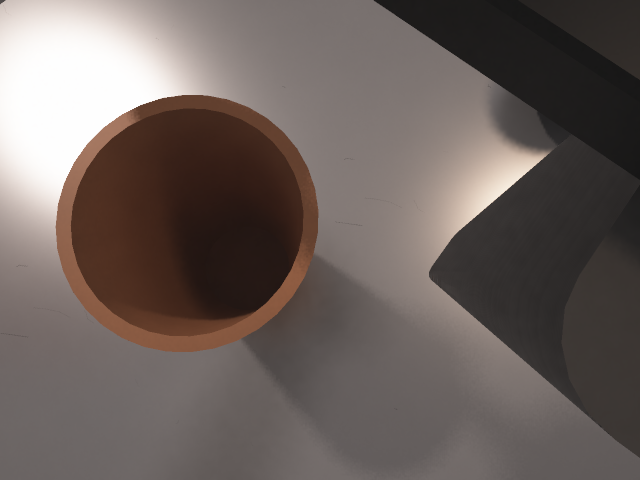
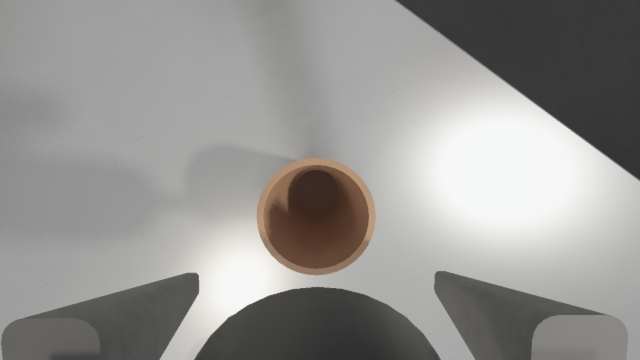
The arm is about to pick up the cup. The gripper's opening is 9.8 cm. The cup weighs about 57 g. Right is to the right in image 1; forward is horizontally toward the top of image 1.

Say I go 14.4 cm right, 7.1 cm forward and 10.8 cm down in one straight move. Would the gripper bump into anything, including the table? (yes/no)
no
